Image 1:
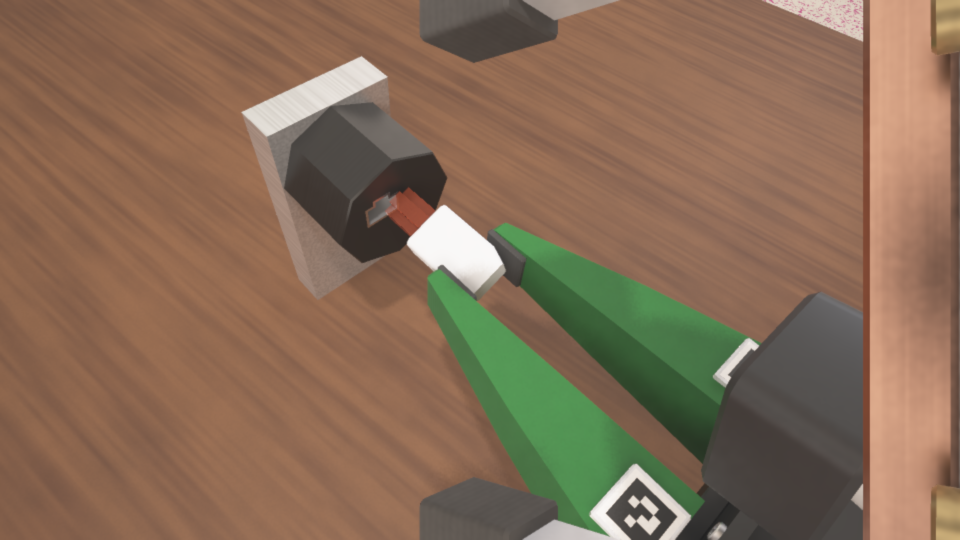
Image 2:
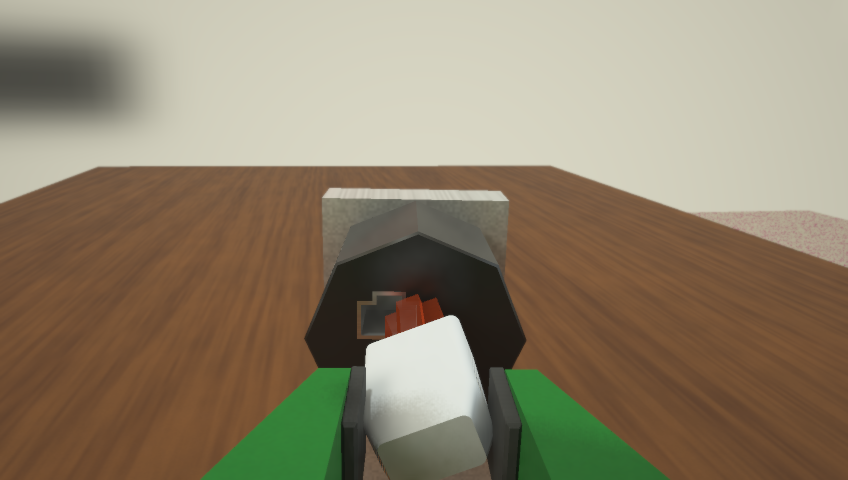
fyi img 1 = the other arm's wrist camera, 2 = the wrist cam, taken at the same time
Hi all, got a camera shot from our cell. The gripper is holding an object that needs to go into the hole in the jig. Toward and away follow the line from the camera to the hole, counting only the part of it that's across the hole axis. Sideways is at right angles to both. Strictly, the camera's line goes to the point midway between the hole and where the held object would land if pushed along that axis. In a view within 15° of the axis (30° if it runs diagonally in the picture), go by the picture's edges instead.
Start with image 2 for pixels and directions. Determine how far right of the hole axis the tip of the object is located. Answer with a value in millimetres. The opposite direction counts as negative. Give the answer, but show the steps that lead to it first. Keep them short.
Leading end at (415, 319), hole at (389, 320)
Gap along the axis ≈ 1.8 mm
Pushed straight in, it lands at (415, 316)
Its miss has a component of 26.6 px right
Scale that way ≈ 4.64 px/mm
Offset = 26.6 / 4.64 = 5.7 mm
=> 5.7

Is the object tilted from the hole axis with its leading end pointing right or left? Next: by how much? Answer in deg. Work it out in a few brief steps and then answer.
Leading end at (415, 319)
30 mm back along its center line: (425, 398)
If it were straight, that would be at (418, 390)
The difference has a component of 7.5 px right
At about 6.12 px/mm, that's 7.5 / 6.12 = 1.2 mm
Its rear end leans asin(1.2 / 30) = 2° that way, so its leading end points left
=> Left, 2 degrees

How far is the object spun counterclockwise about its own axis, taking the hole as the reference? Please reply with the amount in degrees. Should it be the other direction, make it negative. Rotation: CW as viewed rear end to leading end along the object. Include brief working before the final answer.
Across its leading end, its midline runs from (390, 328) to (441, 310)
Matched to the hole, that would run from (388, 319) to (443, 319)
So it's rolled about 21° counterclockwise
=> 21

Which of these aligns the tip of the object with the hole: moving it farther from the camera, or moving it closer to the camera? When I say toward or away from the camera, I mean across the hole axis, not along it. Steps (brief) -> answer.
Image 2: leading end at (415, 319), hole at (389, 320)
Image 1: leading end at (399, 202), hole at (382, 209)
Let g be the gap along the axis, d the offset away from image 2's camera, and s the offset to the right in image 2
s ≈ 5.7 mm
In image 2 it looks -0.6 mm out along the axis: 0.38 g + 0.92 d - 0.05 s = -0.6
In image 1 it looks 2.4 mm out along the axis: 0.83 g + 0.5 d + 0.24 s = 2.4
Solving: g = 1.9 mm, d = -1.1 mm
=> Farther

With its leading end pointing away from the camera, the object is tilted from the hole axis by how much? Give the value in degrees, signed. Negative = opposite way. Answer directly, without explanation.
-3

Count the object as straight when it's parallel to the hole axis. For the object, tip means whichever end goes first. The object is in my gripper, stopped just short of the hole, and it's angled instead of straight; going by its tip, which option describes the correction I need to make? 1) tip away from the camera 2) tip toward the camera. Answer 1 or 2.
1

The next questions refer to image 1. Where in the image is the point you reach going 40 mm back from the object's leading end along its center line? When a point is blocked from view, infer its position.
(481, 275)

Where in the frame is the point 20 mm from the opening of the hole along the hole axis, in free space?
(420, 244)

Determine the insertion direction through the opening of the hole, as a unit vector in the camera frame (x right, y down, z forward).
[-0.69, -0.62, 0.38]

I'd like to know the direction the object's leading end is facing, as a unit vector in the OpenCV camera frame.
[-0.71, -0.62, 0.32]

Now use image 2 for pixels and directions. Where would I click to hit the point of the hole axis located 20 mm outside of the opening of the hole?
(385, 362)

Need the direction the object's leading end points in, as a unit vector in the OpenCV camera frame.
[-0.07, -0.30, 0.95]

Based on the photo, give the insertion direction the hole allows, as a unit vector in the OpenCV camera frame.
[-0.03, -0.25, 0.97]

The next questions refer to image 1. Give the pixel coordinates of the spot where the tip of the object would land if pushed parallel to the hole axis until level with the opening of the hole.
(395, 199)
